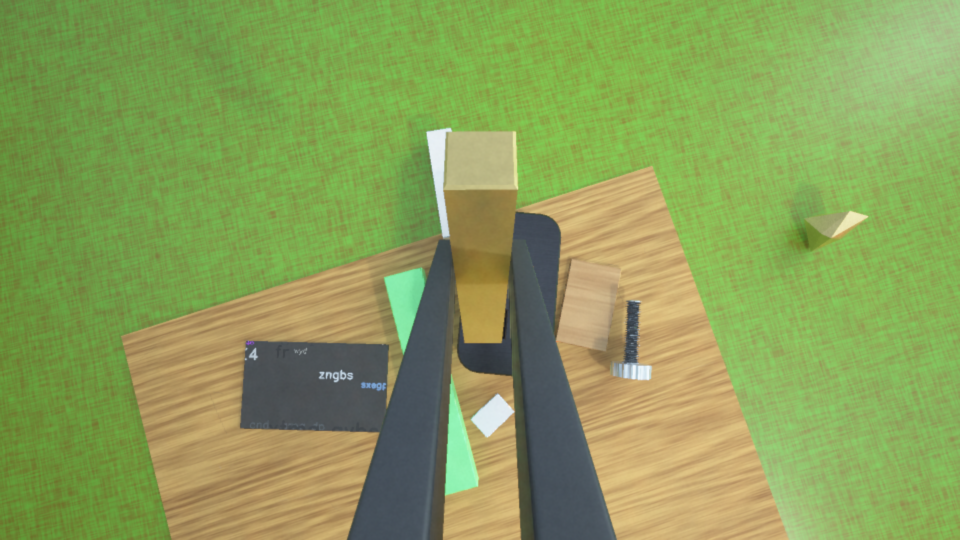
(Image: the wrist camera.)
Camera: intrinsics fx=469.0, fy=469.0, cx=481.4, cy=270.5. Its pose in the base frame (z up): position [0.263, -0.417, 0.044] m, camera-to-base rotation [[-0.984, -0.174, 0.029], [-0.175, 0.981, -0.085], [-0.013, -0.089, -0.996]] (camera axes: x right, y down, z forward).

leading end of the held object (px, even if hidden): (483, 325)
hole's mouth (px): (491, 323)
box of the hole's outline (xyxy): [476, 308, 507, 339]
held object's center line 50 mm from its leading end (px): (482, 267)
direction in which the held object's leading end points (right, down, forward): [0.01, 0.43, 0.90]
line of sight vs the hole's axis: 1.4°
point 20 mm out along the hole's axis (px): (492, 324)
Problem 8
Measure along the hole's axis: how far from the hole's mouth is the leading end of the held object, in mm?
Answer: Unclear from nearly end-on: about 69 to 95 mm. A look from the side would help.
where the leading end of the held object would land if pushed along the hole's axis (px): (484, 321)
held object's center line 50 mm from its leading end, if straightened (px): (481, 330)
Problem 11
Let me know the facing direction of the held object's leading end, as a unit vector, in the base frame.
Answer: [-0.06, 0.34, -0.94]
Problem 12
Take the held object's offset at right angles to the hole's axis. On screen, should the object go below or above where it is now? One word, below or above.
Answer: below
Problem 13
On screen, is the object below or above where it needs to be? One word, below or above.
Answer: above
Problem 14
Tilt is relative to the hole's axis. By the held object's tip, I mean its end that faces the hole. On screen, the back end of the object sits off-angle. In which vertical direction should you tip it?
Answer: Down
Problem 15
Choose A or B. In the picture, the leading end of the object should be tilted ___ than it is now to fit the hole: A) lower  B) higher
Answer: B
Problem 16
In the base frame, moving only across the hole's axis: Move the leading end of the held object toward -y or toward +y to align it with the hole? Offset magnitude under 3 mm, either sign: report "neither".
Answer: neither
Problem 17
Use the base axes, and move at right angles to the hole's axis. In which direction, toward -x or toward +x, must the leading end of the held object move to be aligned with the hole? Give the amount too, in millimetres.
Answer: -x, 4 mm
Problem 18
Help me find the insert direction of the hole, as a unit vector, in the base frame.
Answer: [0.00, 0.00, -1.00]
